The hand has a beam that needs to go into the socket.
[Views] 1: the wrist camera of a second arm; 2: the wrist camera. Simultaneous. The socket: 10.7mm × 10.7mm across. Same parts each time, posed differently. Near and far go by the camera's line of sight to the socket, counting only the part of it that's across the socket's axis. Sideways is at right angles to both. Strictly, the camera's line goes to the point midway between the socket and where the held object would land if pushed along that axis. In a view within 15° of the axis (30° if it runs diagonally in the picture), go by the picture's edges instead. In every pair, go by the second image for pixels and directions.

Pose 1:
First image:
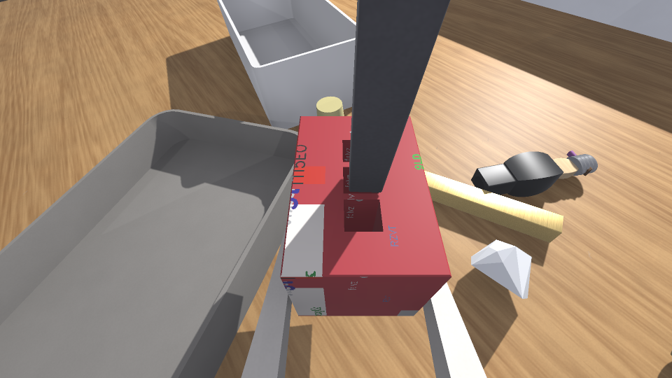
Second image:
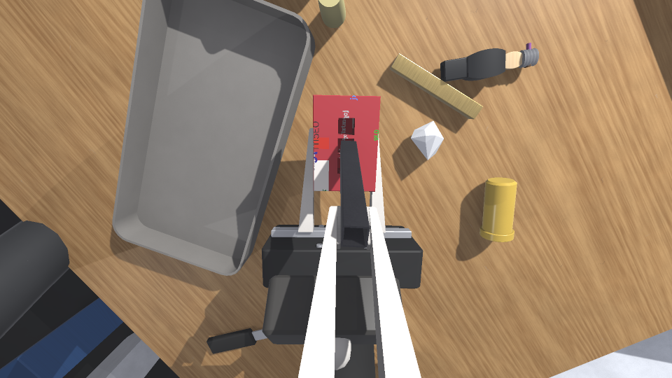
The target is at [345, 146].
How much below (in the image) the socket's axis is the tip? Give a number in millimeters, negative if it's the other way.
0.7

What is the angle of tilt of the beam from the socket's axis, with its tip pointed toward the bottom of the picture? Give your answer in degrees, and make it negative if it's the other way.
-15

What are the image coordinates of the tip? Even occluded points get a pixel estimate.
[348, 148]

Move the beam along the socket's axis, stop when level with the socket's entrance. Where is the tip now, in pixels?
[348, 147]

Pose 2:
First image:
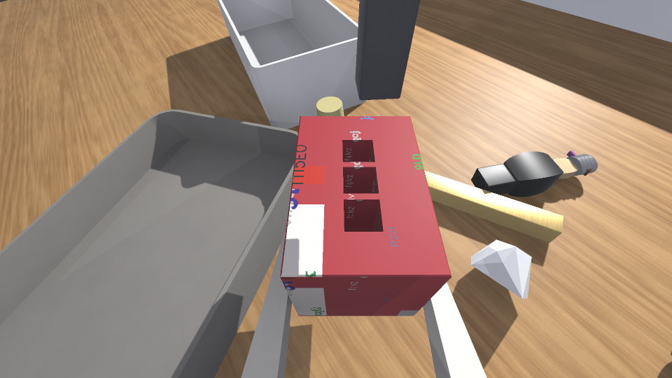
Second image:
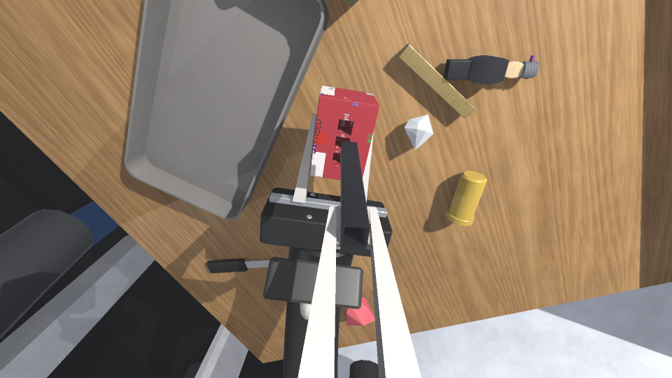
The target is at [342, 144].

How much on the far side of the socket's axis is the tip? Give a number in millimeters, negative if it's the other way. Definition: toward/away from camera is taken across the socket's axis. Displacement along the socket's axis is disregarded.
-6.9

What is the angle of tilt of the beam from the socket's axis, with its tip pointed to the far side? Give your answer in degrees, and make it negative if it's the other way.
0

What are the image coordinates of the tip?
[348, 148]

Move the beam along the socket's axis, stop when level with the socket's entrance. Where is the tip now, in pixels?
[347, 134]

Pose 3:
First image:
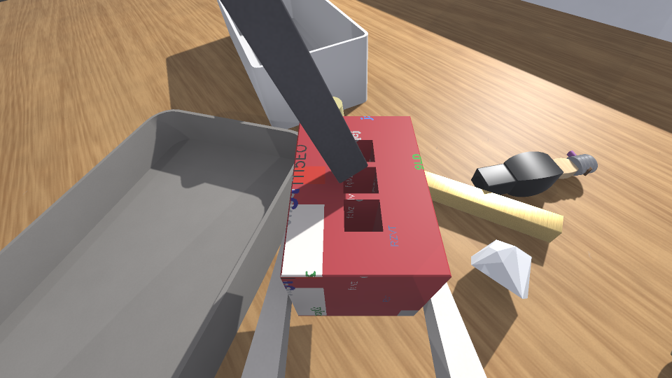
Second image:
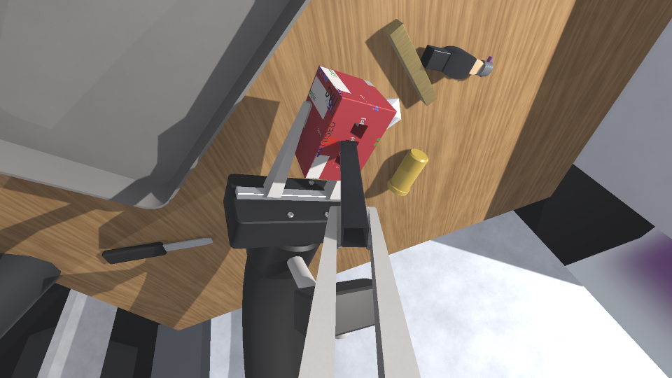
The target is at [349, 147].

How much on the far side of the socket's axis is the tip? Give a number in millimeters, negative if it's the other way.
-4.1

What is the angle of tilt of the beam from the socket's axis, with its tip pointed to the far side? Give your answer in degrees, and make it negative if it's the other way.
26

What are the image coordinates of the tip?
[348, 148]

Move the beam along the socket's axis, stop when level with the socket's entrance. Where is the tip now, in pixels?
[345, 144]

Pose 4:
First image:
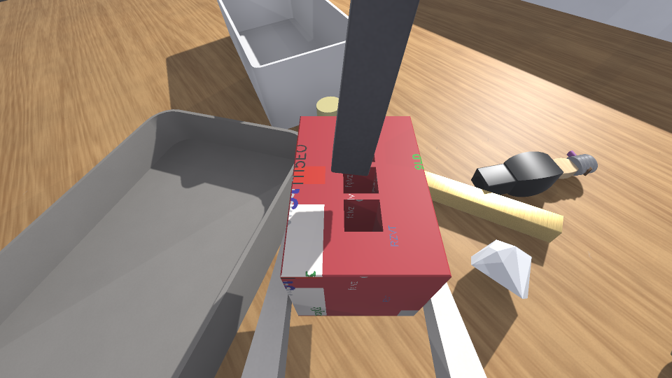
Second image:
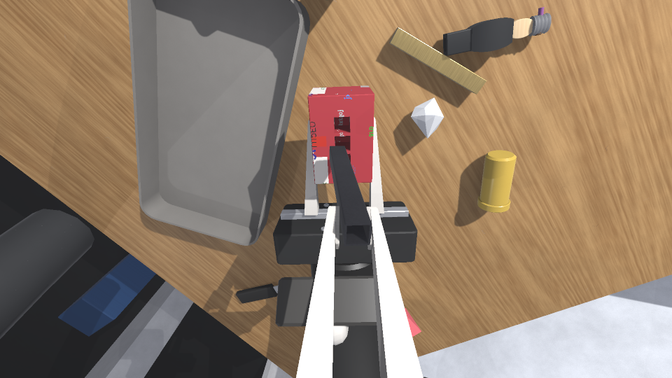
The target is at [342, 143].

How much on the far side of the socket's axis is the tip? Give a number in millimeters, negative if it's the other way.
2.7

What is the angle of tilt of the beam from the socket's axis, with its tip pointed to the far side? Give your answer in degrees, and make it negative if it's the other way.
0

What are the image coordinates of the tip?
[337, 153]

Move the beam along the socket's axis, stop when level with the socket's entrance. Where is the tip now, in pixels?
[337, 147]

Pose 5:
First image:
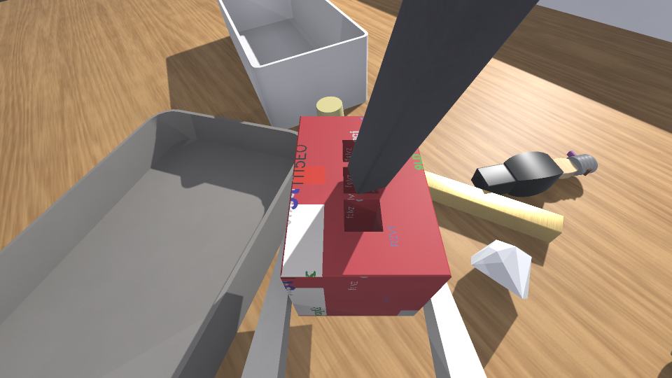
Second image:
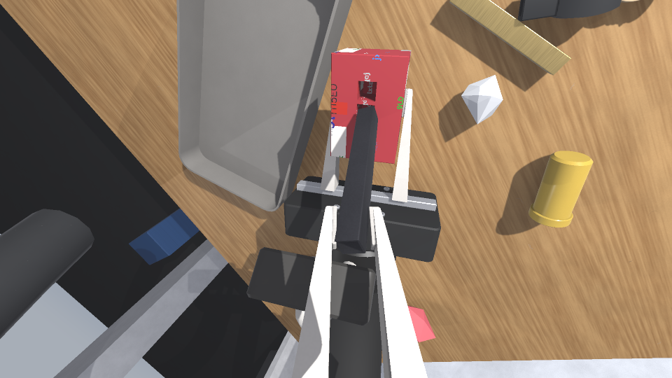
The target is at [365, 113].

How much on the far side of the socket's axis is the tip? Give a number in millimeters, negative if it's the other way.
-0.9

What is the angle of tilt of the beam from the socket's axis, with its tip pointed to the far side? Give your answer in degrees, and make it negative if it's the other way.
-15

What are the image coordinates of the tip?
[368, 114]

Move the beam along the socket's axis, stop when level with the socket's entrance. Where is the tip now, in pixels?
[368, 113]
